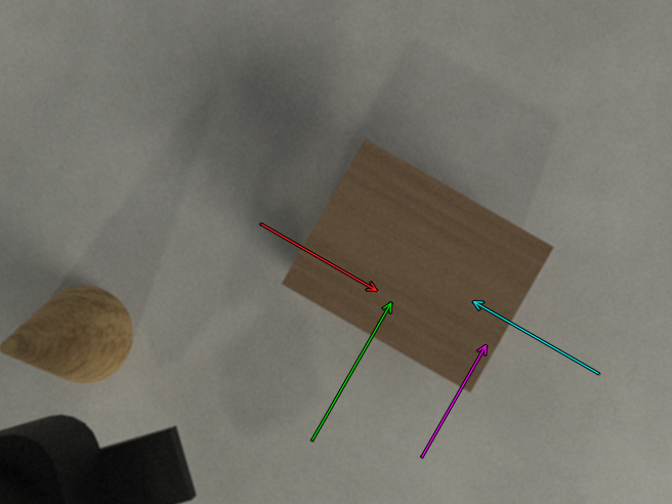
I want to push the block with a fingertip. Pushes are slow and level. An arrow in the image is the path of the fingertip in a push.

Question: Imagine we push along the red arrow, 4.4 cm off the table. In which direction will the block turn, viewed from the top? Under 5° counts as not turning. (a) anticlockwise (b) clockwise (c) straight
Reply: a
